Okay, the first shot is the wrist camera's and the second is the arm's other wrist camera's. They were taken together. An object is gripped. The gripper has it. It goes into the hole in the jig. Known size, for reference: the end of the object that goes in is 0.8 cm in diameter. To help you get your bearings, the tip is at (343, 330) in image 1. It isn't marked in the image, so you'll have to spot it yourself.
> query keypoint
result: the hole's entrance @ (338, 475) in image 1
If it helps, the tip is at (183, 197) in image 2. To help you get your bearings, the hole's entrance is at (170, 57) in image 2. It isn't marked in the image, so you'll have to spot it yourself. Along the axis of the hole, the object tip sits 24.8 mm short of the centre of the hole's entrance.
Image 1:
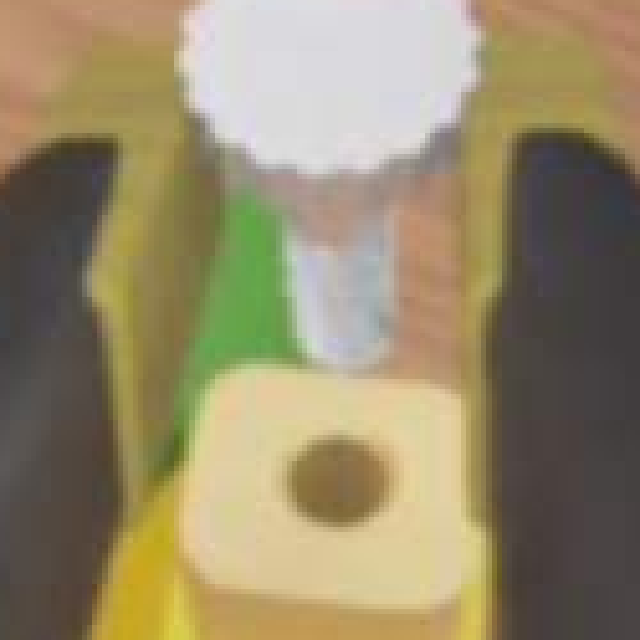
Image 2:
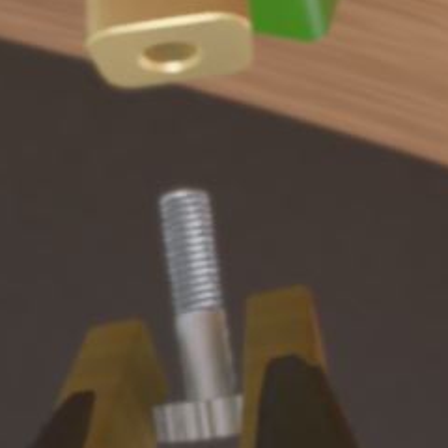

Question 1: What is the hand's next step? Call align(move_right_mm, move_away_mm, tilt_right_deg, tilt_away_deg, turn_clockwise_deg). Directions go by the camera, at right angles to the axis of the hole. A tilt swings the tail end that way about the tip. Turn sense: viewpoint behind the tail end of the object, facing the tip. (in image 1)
align(0.0, -1.1, 3, 3, 0)
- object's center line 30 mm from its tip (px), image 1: (332, 119)
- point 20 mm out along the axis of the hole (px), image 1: (342, 370)
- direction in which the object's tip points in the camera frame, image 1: [-0.02, 0.63, 0.78]
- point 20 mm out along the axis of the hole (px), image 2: (179, 167)
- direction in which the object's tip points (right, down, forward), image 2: [-0.15, -0.96, 0.24]
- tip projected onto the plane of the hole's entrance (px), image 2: (172, 59)
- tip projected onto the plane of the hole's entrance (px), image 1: (338, 465)
